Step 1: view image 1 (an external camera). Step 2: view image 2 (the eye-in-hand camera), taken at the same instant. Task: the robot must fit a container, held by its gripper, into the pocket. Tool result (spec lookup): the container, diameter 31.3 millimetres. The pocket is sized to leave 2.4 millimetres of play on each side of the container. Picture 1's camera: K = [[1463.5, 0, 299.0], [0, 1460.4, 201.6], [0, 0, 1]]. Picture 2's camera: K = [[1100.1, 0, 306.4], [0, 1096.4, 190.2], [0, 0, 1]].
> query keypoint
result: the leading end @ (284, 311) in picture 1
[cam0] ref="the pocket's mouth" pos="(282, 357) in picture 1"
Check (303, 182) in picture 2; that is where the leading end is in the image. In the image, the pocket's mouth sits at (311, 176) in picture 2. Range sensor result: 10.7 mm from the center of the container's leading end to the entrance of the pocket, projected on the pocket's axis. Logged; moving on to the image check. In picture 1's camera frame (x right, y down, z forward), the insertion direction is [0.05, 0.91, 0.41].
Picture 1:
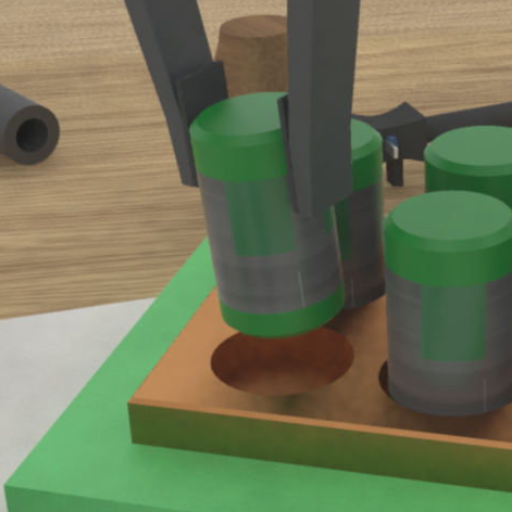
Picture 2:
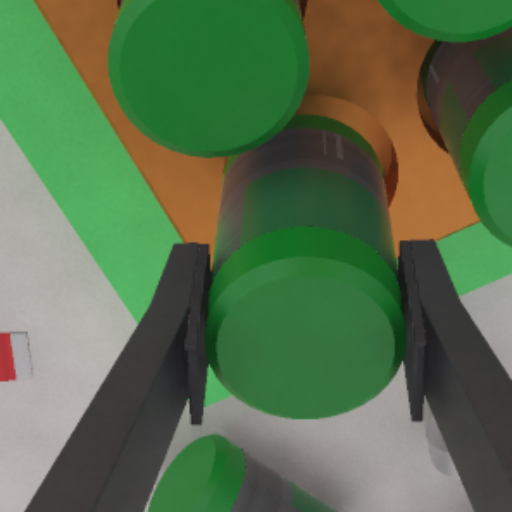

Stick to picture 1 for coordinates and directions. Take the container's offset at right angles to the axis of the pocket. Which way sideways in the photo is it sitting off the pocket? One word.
right
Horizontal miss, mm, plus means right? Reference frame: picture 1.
1.2 mm
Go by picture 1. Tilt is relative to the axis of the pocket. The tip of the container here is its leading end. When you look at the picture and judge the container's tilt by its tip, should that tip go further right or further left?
The tip should go further left.
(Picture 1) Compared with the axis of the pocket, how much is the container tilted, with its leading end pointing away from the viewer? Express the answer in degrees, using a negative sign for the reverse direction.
0
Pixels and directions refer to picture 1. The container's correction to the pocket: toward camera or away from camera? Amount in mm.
Toward camera, 4.5 mm.
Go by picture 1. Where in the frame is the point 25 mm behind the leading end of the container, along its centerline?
(270, 221)
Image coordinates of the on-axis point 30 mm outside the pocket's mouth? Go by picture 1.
(275, 249)
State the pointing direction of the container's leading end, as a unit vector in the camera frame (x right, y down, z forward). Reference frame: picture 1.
[0.13, 0.90, 0.41]
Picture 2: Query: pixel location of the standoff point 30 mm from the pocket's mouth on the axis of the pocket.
(322, 247)
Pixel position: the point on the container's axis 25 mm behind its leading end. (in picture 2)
(304, 250)
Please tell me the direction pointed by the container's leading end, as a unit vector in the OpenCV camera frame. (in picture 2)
[-0.01, -0.49, 0.87]
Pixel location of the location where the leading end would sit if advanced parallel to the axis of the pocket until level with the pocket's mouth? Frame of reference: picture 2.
(300, 159)
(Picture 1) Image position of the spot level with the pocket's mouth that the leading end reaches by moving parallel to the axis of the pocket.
(286, 348)
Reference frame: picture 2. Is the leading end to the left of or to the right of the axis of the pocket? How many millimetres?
1.7 mm left
